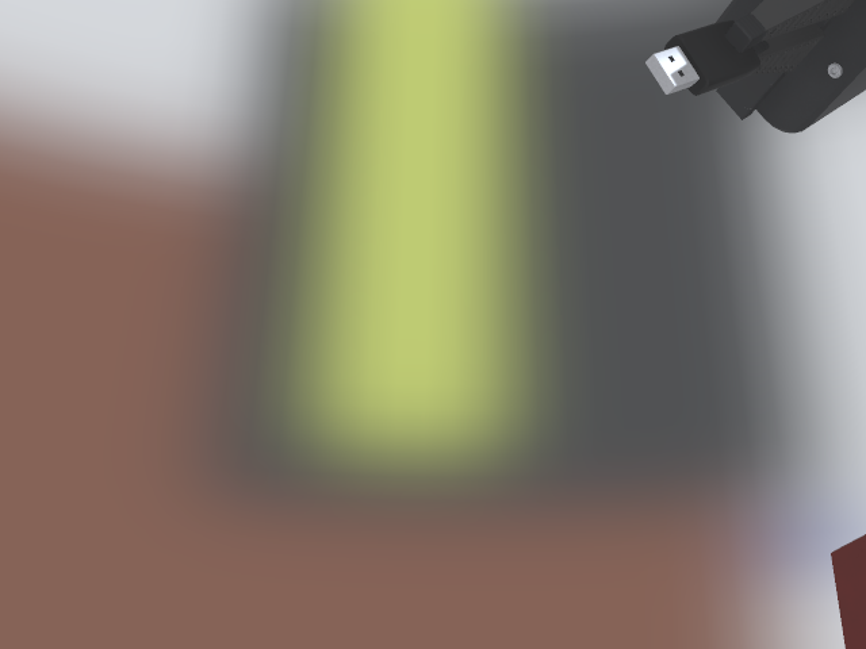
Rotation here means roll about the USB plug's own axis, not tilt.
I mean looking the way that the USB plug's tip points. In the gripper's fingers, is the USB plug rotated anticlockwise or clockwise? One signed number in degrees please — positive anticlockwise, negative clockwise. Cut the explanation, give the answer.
5
